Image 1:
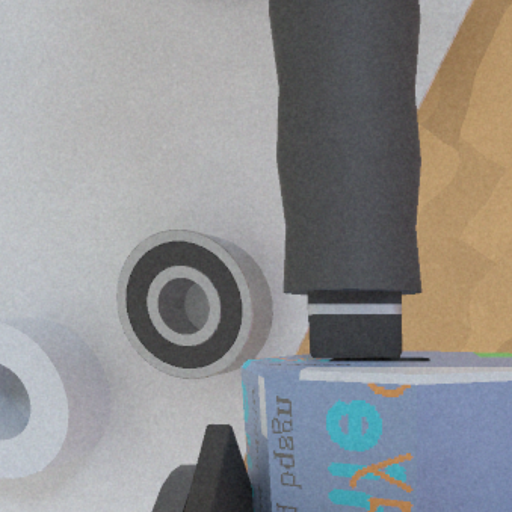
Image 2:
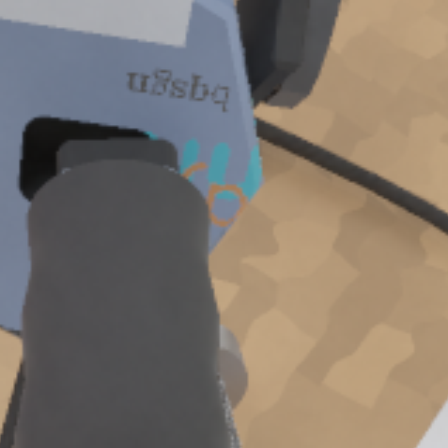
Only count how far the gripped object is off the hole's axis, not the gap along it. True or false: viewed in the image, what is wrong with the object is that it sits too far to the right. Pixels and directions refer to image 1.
False

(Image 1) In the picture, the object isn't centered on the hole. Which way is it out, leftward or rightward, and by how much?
Leftward, 2 mm

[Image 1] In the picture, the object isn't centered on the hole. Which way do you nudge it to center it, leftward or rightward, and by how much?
Rightward, 2 mm

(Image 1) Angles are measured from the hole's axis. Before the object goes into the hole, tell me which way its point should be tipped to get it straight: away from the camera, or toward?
Away

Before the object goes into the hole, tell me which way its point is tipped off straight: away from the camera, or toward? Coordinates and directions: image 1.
Toward
